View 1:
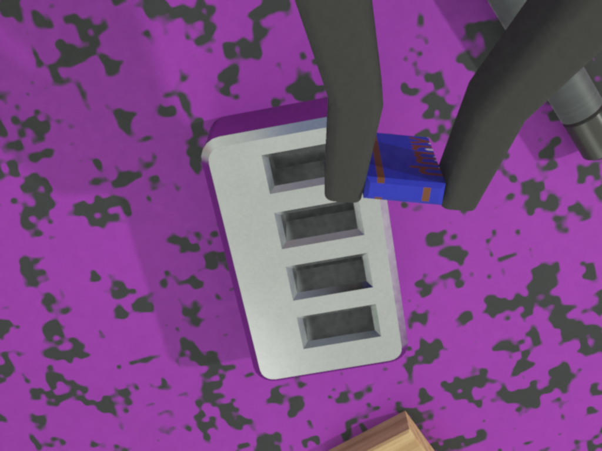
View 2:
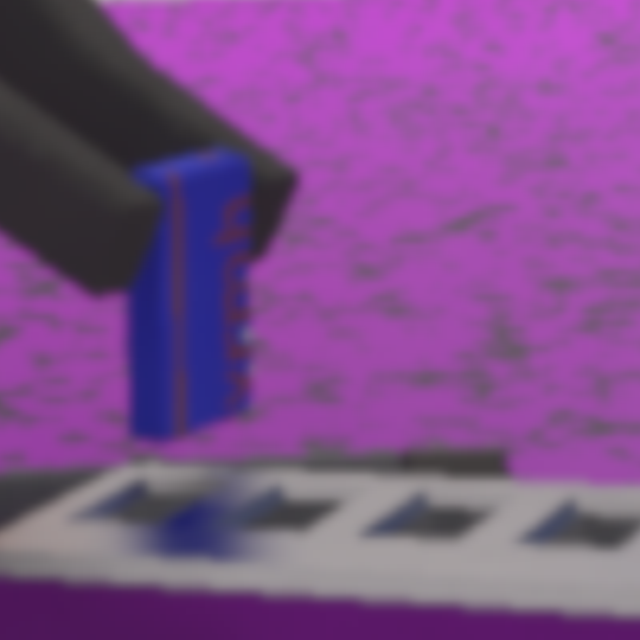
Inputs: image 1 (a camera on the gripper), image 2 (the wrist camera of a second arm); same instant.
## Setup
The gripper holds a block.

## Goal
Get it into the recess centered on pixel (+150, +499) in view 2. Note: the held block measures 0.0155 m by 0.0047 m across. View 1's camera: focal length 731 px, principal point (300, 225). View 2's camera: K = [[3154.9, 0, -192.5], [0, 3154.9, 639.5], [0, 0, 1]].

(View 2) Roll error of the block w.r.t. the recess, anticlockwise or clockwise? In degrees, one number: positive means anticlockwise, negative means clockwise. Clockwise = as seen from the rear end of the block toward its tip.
-15

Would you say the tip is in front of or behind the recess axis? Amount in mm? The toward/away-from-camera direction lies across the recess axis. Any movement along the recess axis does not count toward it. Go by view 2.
Behind, 20 mm

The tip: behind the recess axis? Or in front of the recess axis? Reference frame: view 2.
Behind

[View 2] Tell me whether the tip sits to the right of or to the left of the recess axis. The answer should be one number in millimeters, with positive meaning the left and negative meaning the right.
-4

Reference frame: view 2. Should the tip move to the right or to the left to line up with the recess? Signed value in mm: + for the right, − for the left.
-4

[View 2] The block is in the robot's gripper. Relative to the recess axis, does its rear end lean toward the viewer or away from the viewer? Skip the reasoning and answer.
Toward
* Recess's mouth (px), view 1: (308, 167)
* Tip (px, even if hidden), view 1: (392, 142)
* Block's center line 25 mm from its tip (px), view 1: (402, 185)
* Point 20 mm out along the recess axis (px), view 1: (311, 198)
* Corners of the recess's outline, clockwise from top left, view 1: (268, 159), (344, 145), (349, 174), (274, 187)
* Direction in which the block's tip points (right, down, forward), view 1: [0.03, -0.44, 0.90]
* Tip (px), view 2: (191, 428)
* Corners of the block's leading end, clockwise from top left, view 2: (140, 441), (218, 412), (240, 416), (162, 445)
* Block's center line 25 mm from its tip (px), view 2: (186, 194)
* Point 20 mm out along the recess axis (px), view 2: (142, 301)
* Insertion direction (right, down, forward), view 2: [0.06, 0.96, 0.26]
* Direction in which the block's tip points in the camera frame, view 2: [0.06, 0.95, 0.32]
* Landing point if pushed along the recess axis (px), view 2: (192, 457)
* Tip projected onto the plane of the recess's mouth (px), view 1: (390, 138)

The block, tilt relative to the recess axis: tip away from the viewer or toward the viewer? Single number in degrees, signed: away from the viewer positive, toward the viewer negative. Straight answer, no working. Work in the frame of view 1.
-2

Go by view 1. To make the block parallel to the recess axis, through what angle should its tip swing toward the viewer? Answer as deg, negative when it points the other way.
-2

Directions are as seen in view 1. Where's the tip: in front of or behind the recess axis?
In front

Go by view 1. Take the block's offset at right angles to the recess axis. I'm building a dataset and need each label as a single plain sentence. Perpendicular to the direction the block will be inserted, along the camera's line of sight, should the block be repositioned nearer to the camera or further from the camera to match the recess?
It should be repositioned further from the camera.

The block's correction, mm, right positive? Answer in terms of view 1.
-20 mm

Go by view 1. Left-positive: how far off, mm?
-20 mm
